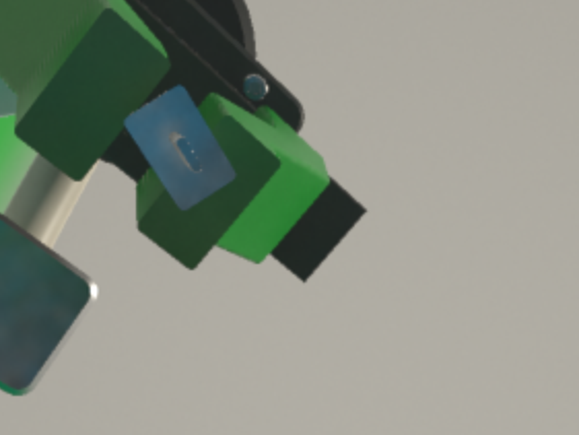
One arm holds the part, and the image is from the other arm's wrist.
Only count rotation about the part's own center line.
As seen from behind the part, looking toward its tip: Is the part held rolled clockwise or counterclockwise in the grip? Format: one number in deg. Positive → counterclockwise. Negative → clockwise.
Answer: 18.6
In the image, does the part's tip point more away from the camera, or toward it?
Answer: toward
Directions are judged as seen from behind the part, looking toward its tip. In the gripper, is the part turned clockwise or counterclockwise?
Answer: counterclockwise
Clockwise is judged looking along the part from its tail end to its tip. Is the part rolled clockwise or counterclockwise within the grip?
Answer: counterclockwise
